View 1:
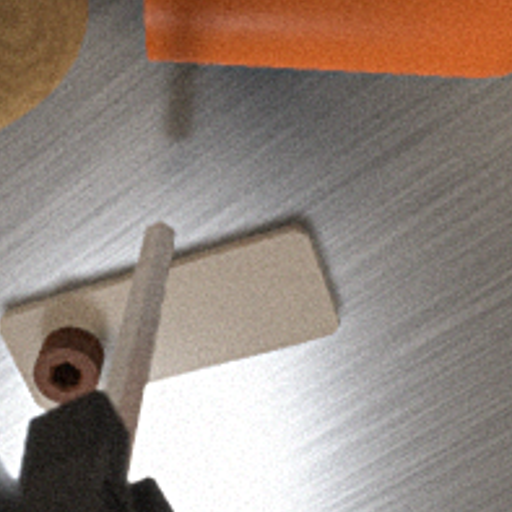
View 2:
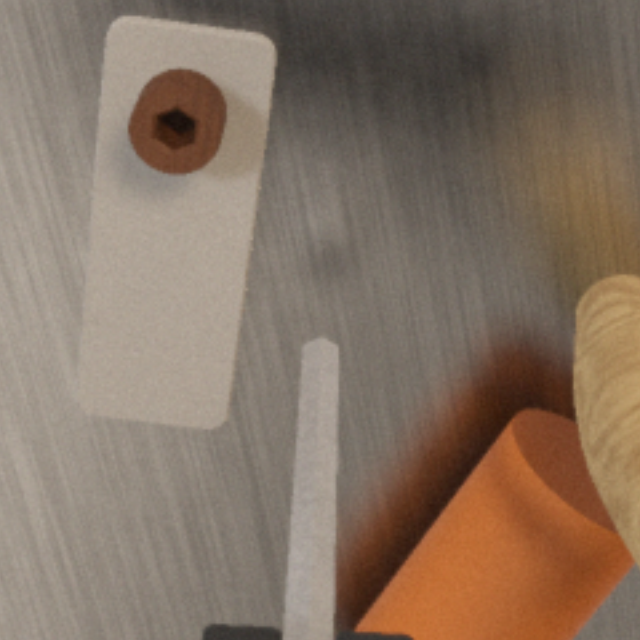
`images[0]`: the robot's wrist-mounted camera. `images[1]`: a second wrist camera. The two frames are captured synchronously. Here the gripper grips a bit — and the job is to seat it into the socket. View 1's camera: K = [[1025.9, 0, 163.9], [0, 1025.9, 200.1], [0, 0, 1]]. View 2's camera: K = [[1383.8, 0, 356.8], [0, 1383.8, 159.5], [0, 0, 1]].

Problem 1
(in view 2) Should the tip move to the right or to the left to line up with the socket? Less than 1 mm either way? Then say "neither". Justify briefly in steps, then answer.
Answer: Tip at (320, 353), socket at (175, 131)
Gap along the axis ≈ 4.2 mm
Pushed straight in, it lands at (321, 339)
Its miss has a component of 177.2 px to the right
Scale that way ≈ 6.76 px/mm
Offset = 177.2 / 6.76 = 26.2 mm
Answer: Left
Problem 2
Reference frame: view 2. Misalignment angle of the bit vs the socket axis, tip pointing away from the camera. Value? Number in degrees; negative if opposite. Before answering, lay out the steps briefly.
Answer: Tip at (320, 353)
50 mm back along its center line: (311, 567)
If it were straight, that would be at (311, 569)
The difference has a component of 1.9 px nearer to the camera
At about 7.06 px/mm, that's 1.9 / 7.06 = 0.3 mm
Its tail end leans asin(0.3 / 50) = 0° that way
Answer: 0
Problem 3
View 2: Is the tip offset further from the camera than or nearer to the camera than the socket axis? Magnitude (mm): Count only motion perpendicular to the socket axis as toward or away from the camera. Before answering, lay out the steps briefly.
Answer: View 2: tip at (320, 353), socket at (175, 131)
View 1: tip at (160, 235), socket at (65, 377)
Let g be the gap along the axis, d the offset away from view 2's camera, and s the offset to the right in view 2
s ≈ 26.2 mm
In view 2 it looks 24.7 mm out along the axis: 0.37 g + 0.91 d - 0.16 s = 24.7
In view 1 it looks -29.3 mm out along the axis: 0.58 g - 0.48 d - 0.66 s = -29.3
Solving: g = 4.2 mm, d = 30.1 mm
Answer: Further, 30.1 mm
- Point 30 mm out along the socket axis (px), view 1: (35, 472)
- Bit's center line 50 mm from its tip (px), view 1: (125, 392)
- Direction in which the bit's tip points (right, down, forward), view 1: [0.09, -0.40, 0.91]
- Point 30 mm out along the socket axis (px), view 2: (146, 217)
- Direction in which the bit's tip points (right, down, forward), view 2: [0.00, -0.37, 0.93]
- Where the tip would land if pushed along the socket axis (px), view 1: (162, 225)
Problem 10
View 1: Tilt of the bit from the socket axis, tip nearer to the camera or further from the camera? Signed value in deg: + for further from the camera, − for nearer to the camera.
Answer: 0
